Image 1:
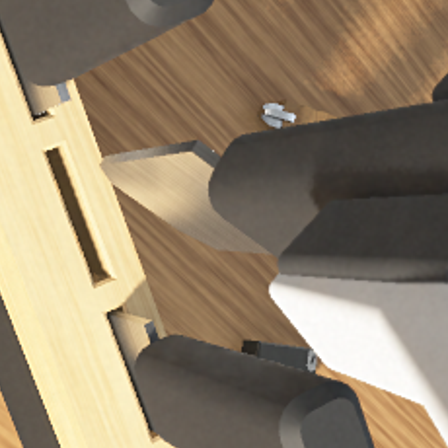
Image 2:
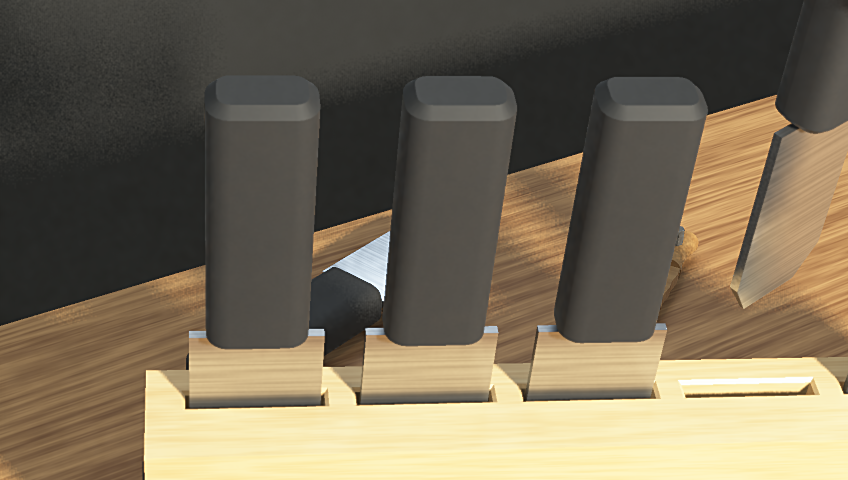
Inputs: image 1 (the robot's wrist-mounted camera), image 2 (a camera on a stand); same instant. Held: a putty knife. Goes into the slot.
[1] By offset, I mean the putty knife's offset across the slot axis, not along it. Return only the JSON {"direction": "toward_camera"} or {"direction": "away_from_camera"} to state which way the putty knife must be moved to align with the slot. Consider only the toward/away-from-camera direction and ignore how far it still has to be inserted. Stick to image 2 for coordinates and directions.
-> {"direction": "toward_camera"}
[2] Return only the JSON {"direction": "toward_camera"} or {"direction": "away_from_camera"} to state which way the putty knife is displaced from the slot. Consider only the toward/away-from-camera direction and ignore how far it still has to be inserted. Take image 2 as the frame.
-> {"direction": "away_from_camera"}
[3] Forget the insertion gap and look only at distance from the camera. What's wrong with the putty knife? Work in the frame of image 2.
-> Too far from the camera.
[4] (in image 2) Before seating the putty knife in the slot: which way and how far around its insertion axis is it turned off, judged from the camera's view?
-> counterclockwise 36°
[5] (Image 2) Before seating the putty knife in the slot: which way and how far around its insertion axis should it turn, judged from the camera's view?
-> clockwise 36°
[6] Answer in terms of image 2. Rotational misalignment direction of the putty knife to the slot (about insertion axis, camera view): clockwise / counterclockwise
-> counterclockwise
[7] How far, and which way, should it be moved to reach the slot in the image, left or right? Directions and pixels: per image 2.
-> 2.3 mm right
